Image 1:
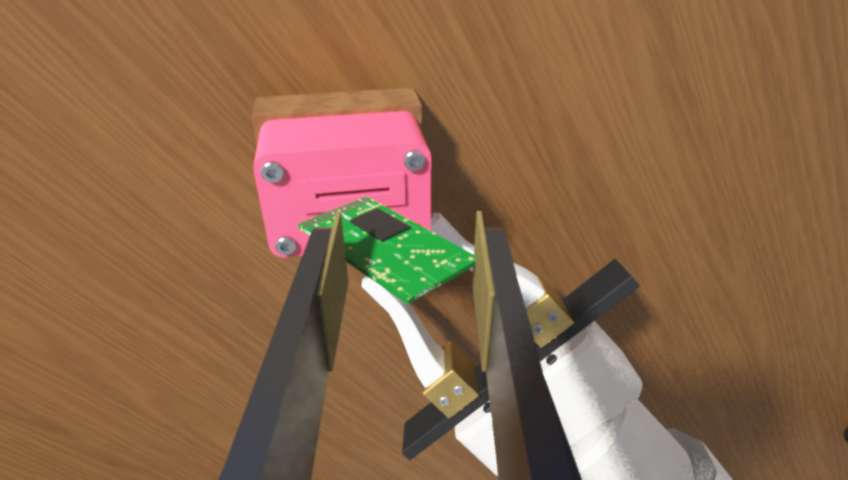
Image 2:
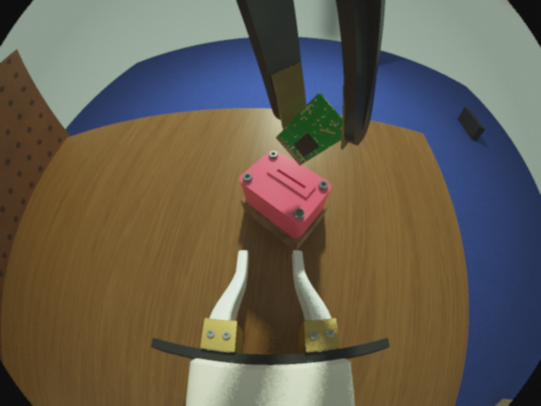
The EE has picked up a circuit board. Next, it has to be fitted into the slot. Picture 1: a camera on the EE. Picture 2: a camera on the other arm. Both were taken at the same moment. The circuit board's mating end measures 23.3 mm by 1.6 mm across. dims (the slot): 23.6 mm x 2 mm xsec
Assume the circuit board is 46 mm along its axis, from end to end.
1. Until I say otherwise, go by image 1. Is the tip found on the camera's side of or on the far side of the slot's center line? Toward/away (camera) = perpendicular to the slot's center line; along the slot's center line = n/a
Camera's side

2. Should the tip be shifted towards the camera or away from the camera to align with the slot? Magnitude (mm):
4.8 mm away

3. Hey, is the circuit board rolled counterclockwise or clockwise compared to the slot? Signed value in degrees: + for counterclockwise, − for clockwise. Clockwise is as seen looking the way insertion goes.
0

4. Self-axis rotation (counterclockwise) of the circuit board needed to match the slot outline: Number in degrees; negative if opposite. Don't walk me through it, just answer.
0

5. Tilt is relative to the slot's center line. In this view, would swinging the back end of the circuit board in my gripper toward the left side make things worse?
No

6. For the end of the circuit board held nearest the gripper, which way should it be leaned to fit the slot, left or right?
left

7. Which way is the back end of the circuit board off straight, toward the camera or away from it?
Toward the camera, by 3°.

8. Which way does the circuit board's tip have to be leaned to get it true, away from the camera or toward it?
Toward

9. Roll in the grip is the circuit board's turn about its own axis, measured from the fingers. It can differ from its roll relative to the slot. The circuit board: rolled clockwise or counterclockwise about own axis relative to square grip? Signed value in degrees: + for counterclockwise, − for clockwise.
2
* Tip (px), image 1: [333, 211]
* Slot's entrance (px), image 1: [353, 193]
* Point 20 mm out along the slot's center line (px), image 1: [358, 227]
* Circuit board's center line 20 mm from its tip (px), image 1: [376, 237]
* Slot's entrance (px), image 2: [291, 178]
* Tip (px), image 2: [288, 151]
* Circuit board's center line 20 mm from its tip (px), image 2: [305, 137]
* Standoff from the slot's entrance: 17.8 mm
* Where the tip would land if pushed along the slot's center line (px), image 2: [287, 169]
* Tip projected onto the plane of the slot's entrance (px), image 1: [331, 181]

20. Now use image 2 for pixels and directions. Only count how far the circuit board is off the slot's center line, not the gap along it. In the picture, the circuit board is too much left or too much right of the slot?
Too much left

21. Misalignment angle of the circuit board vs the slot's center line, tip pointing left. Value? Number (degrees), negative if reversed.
27

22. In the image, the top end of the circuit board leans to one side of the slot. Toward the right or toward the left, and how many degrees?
Toward the right, 27°
